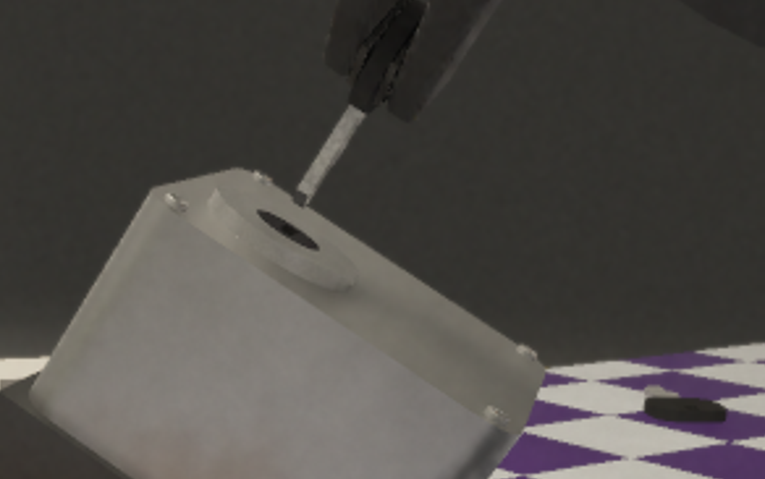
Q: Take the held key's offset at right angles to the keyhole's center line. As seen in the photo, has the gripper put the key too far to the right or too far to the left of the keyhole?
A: It has put it too far to the left.

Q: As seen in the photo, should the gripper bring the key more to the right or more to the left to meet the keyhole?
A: It should bring it more to the right.

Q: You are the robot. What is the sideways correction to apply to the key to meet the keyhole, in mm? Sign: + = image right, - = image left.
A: +1.1 mm
